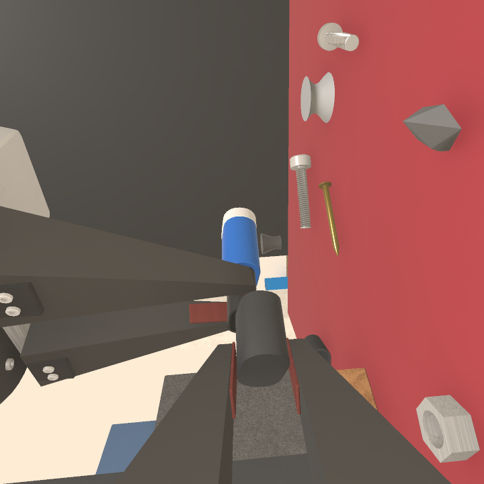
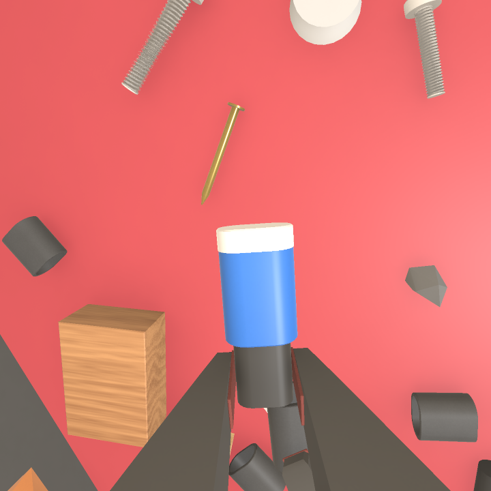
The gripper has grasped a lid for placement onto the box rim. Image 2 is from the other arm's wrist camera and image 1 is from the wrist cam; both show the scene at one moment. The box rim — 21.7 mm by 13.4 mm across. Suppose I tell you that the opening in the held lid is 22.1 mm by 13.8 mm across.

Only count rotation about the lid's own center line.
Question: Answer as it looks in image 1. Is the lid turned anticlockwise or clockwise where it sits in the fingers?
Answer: Clockwise
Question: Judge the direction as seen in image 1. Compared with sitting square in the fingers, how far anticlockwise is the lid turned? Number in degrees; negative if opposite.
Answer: -16
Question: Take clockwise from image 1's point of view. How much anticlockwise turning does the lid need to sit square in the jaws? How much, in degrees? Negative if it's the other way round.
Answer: 16
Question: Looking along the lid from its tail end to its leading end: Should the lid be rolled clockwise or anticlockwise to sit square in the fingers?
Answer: Anticlockwise
